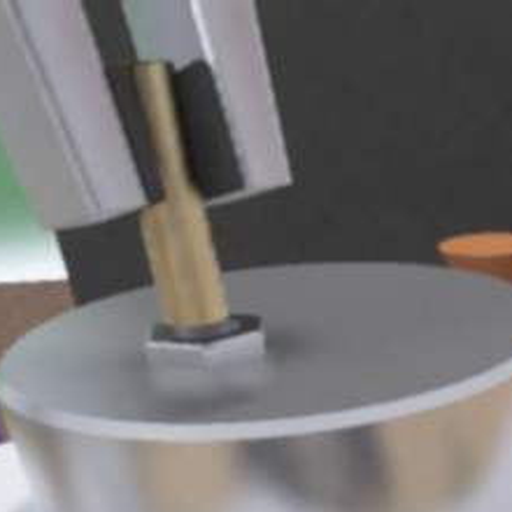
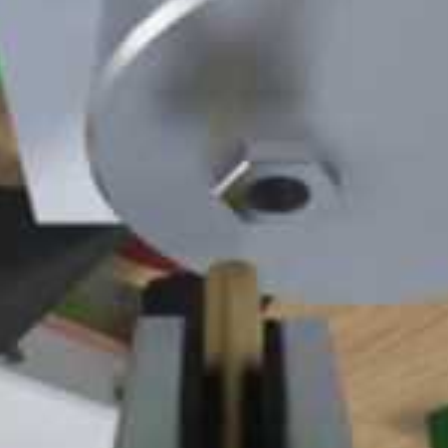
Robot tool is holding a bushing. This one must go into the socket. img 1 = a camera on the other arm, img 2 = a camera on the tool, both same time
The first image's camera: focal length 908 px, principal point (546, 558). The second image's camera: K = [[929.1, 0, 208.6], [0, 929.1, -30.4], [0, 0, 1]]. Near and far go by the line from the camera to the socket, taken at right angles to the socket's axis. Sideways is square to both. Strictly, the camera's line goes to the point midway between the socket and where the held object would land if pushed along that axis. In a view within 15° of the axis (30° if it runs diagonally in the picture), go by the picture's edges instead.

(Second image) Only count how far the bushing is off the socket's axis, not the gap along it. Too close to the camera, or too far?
Too far.

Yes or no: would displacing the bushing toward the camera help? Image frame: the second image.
Yes

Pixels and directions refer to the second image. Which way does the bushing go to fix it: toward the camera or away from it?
Toward the camera, 12.4 mm.

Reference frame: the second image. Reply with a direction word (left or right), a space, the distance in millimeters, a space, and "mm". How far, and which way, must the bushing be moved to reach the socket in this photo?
right 7.0 mm

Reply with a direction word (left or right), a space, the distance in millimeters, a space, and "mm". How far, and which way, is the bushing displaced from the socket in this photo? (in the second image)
left 7.0 mm
